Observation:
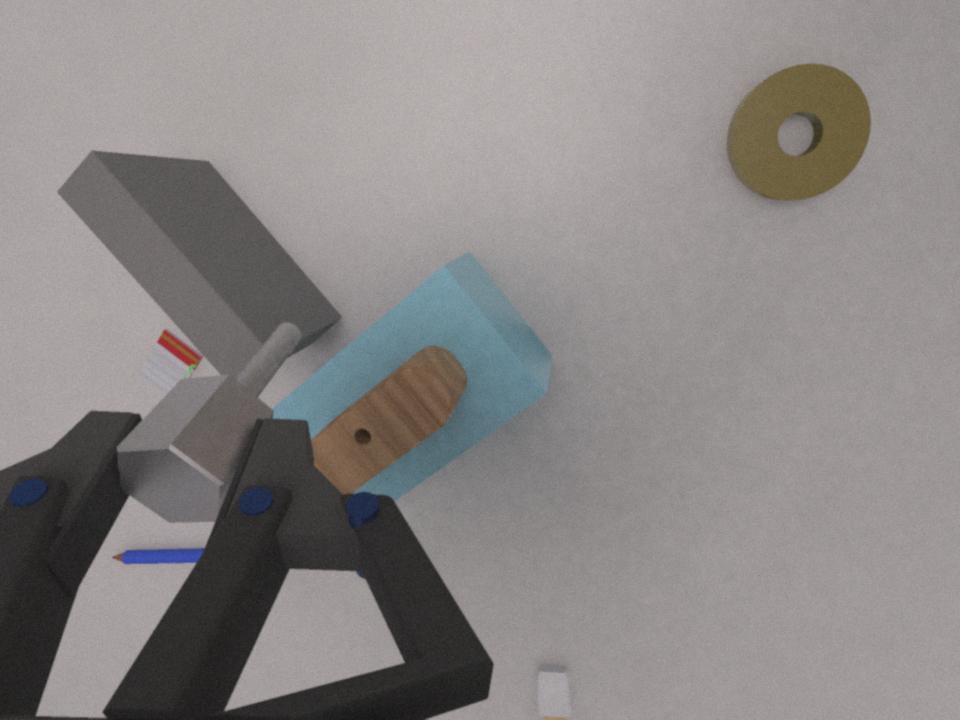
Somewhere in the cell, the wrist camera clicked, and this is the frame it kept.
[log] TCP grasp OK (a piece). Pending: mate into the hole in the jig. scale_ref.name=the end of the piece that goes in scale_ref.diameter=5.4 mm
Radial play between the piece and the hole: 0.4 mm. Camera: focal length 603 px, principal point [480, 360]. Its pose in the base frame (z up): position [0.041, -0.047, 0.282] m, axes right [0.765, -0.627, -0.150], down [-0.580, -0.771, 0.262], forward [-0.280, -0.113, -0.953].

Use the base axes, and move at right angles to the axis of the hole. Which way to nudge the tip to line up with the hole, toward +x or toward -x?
-x
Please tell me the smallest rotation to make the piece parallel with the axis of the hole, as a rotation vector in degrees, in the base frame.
[-14, 13, 0]
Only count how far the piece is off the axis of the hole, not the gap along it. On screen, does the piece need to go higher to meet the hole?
No
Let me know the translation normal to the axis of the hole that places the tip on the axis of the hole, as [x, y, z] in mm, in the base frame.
[-42.5, -34.8, 0.0]
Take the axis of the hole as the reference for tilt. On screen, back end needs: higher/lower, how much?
Higher, 20°
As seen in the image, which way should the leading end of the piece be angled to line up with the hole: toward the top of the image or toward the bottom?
bottom
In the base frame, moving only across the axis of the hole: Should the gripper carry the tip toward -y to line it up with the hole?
Yes
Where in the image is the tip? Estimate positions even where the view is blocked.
[289, 333]
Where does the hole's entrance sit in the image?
[362, 437]
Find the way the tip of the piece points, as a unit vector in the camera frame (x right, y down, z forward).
[0.16, -0.57, 0.81]
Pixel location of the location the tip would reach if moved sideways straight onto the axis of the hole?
[266, 546]
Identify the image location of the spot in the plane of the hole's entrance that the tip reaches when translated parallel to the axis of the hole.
[385, 286]
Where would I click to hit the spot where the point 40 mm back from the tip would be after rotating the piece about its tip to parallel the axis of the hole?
[173, 389]
